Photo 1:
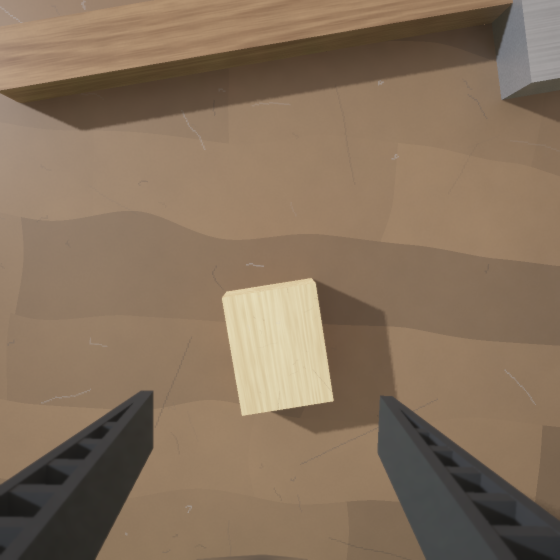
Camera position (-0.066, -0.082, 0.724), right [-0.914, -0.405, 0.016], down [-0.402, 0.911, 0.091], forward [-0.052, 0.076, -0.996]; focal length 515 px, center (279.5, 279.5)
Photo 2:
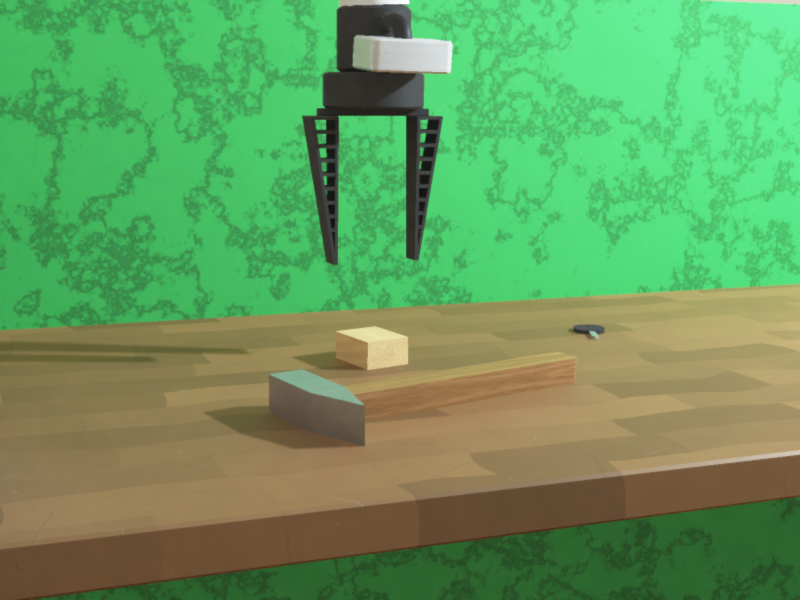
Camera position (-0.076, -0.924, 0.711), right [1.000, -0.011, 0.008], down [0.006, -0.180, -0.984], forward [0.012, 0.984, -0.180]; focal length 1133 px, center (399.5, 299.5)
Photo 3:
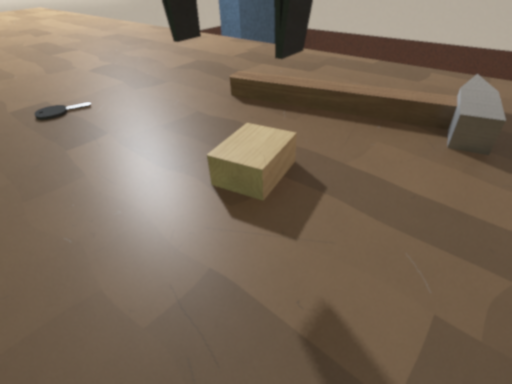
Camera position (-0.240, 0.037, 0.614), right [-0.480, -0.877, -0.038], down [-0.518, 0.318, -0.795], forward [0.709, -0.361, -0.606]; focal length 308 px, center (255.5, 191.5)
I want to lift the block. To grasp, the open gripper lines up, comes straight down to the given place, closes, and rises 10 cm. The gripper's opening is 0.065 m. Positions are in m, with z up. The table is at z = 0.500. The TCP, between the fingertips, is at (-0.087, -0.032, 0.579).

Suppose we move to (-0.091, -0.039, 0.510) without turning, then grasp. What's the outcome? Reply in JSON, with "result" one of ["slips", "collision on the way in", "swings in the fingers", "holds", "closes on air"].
{"result": "holds"}

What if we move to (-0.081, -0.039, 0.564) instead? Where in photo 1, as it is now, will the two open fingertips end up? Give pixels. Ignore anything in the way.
(156, 376) and (361, 380)

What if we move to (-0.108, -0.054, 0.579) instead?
(253, 379) and (478, 384)

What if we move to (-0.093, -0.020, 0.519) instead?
(191, 399) and (350, 402)
